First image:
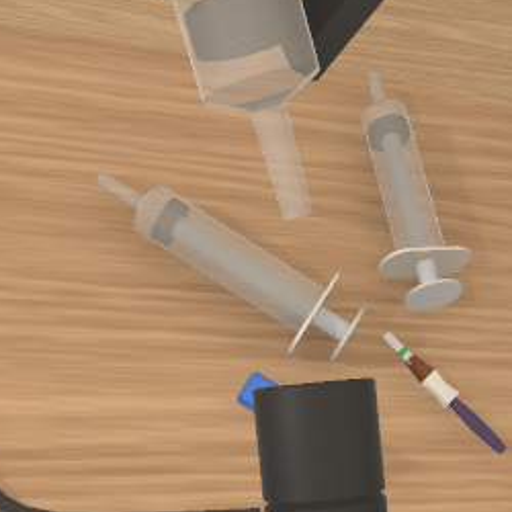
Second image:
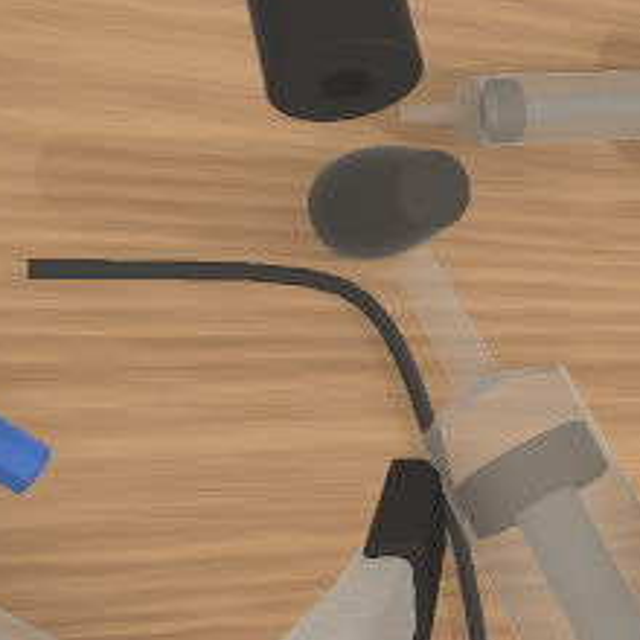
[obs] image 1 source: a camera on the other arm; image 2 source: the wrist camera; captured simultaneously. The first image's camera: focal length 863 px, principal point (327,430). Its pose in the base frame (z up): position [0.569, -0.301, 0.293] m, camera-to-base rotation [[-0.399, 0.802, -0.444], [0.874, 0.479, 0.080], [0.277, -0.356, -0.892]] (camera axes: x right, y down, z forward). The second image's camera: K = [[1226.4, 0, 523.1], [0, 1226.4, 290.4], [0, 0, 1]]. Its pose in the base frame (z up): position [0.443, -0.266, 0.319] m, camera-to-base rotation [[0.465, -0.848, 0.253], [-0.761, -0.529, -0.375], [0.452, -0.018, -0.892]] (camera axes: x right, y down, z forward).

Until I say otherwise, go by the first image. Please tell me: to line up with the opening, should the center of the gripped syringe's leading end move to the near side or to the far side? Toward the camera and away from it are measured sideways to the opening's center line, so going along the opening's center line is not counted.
far side

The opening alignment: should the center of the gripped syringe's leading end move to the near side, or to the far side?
far side

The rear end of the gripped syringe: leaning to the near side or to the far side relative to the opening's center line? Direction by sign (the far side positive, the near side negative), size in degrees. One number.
-9

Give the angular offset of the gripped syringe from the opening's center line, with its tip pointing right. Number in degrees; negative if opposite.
11

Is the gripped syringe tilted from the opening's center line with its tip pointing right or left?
right

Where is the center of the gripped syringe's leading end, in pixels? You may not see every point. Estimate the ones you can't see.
(298,216)

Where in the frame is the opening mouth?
(313,383)

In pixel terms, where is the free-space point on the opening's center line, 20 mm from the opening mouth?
(302,267)

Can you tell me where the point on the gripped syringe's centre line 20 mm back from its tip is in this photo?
(263,93)

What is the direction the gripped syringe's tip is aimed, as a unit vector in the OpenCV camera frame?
[0.27, 0.94, 0.19]

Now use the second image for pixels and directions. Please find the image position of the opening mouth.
(346,84)

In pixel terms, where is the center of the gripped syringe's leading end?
(413,259)

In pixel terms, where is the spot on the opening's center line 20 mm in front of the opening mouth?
(378,219)

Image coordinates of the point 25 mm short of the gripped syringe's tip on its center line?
(507,434)

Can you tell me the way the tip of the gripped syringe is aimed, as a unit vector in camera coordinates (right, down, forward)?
[-0.47, -0.84, 0.26]

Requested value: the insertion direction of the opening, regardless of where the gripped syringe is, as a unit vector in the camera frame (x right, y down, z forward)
[-0.25, -0.92, 0.30]

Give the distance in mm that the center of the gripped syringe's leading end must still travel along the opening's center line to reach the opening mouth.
28 mm

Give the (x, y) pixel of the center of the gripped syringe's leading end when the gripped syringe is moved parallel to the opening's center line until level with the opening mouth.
(366,65)

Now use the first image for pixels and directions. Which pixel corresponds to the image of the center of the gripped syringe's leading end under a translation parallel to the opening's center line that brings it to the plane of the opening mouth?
(314,383)

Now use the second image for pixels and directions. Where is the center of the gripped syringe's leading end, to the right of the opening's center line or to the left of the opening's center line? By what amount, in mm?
3 mm right

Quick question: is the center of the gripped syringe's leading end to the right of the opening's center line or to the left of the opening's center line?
right

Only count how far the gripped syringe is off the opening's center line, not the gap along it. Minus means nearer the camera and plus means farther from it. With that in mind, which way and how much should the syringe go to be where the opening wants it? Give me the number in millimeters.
+4 mm

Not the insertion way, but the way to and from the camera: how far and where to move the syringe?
4 mm farther from the camera
